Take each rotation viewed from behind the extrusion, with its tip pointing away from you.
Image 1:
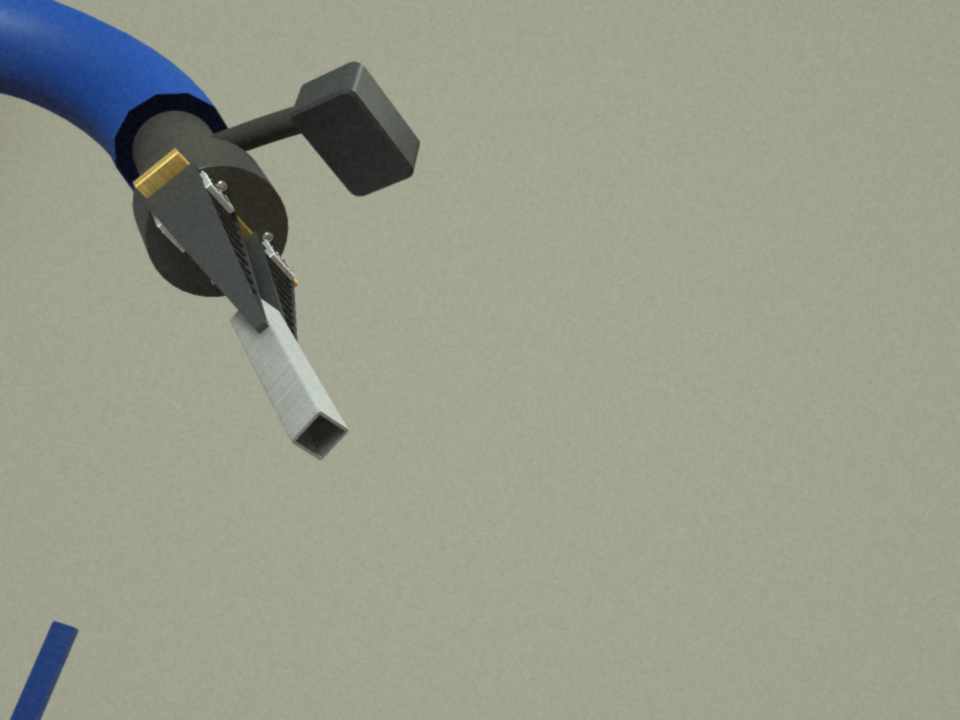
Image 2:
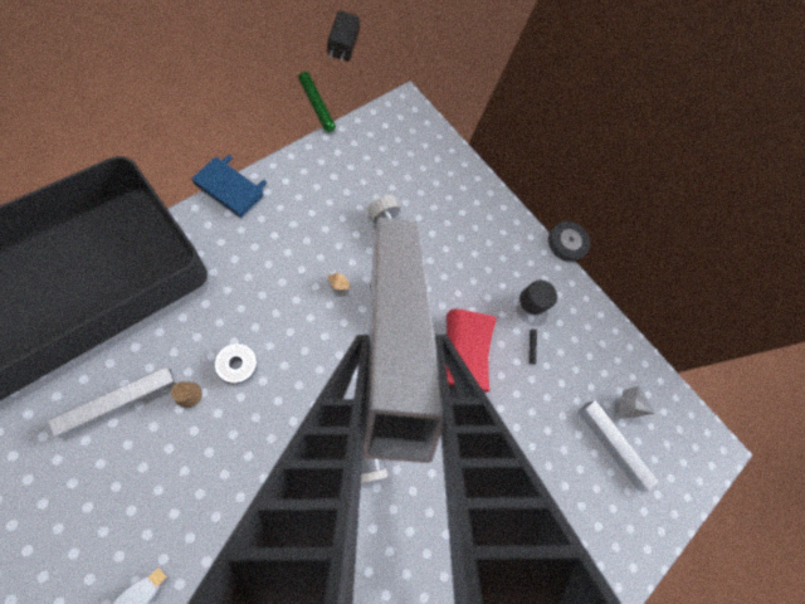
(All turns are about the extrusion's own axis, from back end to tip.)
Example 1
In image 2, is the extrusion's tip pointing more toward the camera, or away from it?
Away
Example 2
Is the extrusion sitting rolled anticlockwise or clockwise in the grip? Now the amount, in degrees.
Clockwise, 9°
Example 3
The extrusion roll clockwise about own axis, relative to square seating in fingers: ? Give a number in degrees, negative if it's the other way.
9
